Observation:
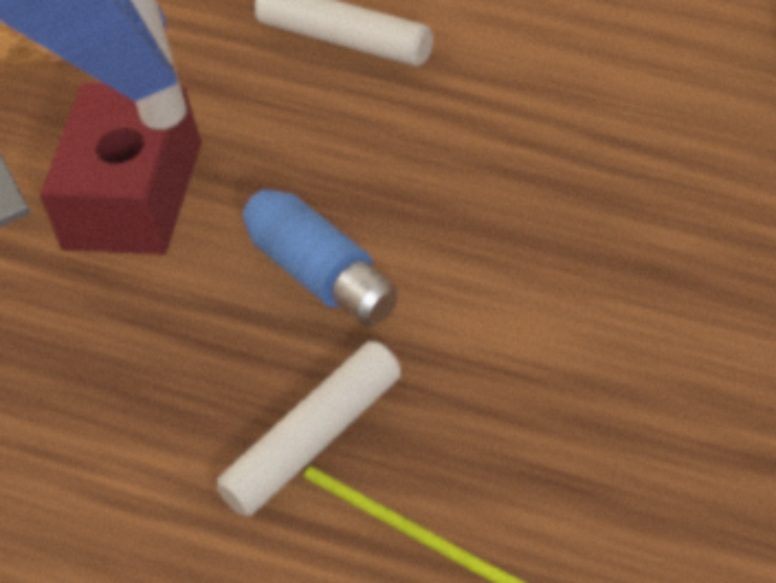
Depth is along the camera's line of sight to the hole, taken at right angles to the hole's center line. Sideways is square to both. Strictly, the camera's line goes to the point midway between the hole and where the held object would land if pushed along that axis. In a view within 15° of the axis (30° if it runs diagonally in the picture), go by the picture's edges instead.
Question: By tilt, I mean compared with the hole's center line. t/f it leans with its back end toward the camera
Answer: true
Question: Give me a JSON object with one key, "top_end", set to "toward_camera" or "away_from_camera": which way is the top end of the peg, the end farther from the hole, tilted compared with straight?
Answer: {"top_end": "toward_camera"}
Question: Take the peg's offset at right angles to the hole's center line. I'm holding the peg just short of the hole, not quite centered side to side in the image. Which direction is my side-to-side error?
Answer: Rightward.
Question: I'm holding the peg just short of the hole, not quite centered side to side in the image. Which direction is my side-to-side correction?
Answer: Leftward.
